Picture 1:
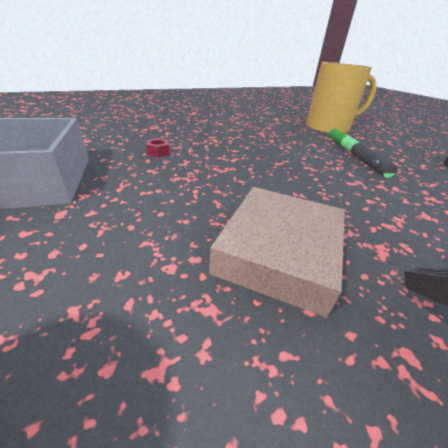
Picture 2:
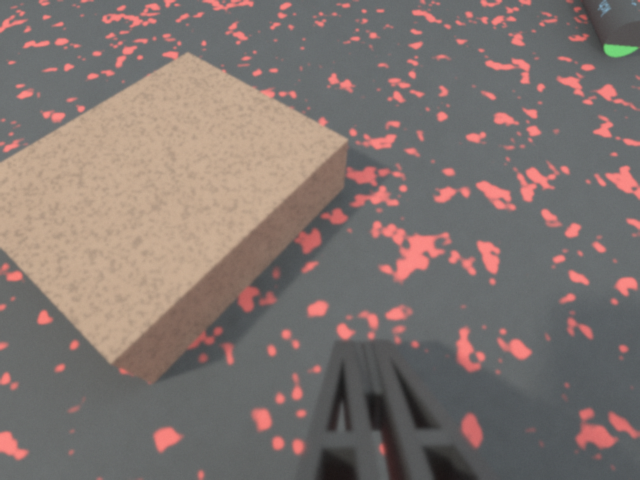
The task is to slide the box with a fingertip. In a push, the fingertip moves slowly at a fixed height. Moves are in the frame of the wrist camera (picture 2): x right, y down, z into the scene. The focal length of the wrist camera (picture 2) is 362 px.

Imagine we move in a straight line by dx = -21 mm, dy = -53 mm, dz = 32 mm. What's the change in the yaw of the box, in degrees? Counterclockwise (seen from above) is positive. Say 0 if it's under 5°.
21

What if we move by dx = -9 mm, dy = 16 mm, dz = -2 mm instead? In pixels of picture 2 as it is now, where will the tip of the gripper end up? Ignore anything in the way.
(320, 436)

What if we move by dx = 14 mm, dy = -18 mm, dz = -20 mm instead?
(456, 289)

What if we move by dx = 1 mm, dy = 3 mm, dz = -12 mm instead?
(371, 391)

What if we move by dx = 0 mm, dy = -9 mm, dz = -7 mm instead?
(365, 322)

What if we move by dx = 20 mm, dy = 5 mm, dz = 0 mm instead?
(451, 380)
